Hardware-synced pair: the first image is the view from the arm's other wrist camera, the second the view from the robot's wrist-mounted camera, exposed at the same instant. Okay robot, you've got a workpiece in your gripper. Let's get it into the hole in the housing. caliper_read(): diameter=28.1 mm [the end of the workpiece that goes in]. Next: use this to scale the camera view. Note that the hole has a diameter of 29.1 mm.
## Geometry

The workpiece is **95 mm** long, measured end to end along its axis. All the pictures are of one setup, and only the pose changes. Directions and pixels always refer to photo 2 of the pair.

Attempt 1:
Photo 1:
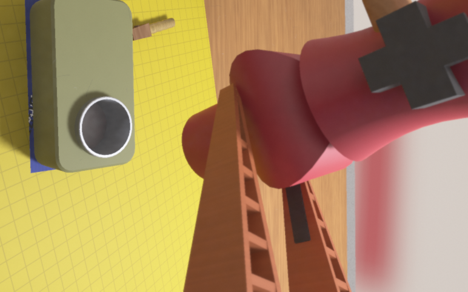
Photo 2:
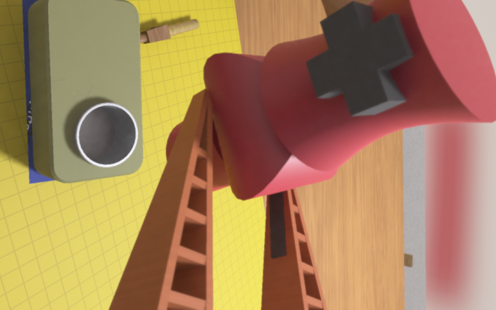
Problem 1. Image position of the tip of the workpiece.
[197, 156]
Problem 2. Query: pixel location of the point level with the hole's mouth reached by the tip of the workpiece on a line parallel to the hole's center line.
[116, 144]

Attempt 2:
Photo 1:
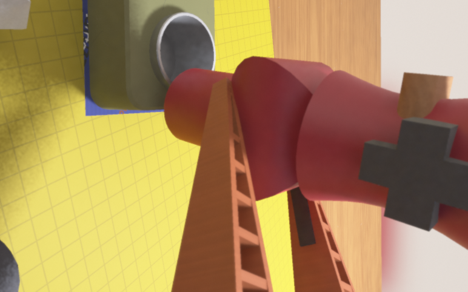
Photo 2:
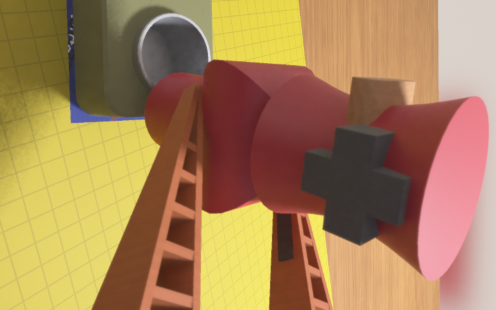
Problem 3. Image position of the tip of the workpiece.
[176, 110]
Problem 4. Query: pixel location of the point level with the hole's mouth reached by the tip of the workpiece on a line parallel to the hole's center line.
[172, 110]
